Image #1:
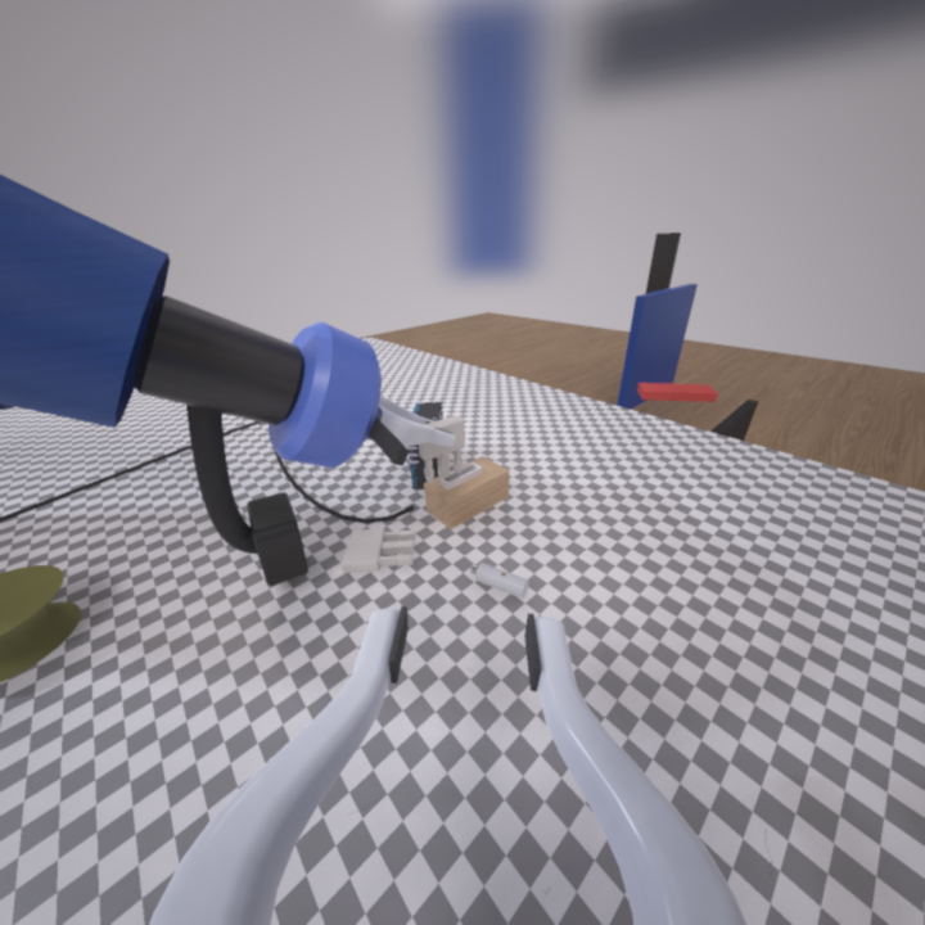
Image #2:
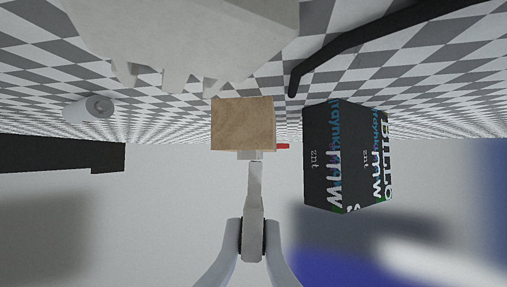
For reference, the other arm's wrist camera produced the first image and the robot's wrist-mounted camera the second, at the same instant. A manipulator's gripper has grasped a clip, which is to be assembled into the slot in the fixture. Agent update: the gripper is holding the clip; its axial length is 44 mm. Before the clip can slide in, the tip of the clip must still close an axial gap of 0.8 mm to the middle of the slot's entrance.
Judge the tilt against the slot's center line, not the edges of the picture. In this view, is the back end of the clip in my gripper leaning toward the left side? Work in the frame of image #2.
Yes

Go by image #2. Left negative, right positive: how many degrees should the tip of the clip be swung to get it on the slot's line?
-3°

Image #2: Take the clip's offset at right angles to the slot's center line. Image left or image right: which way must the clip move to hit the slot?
Image left

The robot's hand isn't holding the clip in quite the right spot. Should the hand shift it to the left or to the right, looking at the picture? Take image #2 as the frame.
It should shift it to the left.

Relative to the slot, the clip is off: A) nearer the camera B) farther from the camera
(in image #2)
A

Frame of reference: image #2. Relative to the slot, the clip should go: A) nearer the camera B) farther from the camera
B

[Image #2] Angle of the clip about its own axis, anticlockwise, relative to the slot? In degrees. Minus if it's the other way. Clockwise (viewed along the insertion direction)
-8

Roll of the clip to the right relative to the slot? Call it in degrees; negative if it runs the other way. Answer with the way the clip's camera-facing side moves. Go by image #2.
8

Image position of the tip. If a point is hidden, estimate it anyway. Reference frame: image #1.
[444, 475]

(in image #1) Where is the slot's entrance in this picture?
[460, 472]

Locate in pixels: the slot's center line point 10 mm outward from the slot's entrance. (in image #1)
[460, 461]

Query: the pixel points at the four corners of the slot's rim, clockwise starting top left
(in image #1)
[442, 478], [473, 464], [479, 467], [448, 482]

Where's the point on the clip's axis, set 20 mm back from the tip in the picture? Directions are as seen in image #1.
[442, 452]

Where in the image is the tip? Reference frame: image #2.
[255, 161]

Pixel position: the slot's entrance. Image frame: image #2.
[251, 159]

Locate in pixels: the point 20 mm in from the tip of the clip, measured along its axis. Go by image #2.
[254, 198]

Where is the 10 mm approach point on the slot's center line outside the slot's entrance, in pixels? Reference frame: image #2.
[251, 175]

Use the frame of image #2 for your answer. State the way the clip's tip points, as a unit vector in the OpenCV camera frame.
[0.05, -1.00, 0.07]

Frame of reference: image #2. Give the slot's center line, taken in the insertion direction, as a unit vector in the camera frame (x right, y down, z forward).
[0.00, -1.00, 0.07]

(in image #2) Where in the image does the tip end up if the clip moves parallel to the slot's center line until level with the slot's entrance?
[255, 159]

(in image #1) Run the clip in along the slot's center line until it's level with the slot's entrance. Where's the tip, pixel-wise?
[444, 476]

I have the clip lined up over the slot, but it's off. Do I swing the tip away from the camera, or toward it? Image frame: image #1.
Toward the camera.

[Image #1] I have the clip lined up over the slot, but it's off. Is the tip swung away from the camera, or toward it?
Away from the camera.
